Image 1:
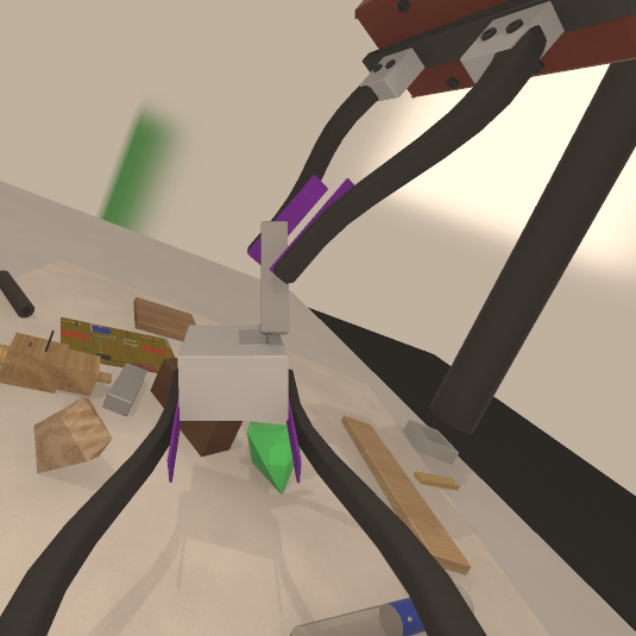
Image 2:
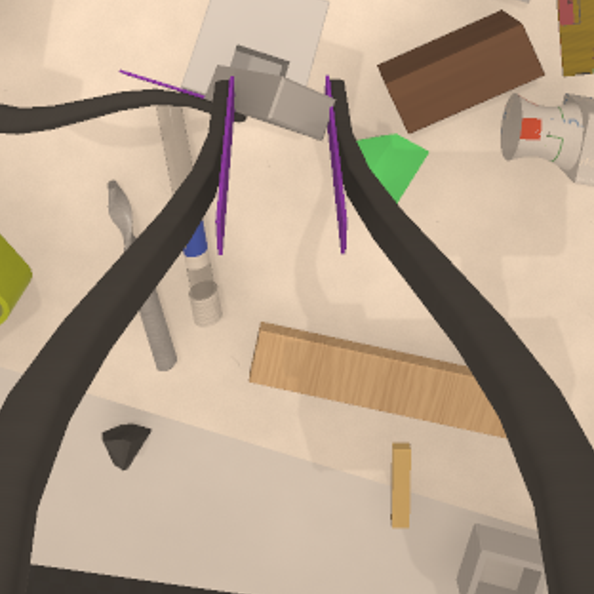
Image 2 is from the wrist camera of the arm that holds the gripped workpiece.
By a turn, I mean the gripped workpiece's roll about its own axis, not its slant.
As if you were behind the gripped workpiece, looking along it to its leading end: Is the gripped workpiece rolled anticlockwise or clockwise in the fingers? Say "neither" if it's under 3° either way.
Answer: clockwise
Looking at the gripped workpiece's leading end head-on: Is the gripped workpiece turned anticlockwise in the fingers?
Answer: yes
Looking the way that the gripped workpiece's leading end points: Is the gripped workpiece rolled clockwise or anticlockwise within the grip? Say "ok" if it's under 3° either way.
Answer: clockwise
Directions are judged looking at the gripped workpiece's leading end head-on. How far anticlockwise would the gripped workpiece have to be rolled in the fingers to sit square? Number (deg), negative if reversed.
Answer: -23.5
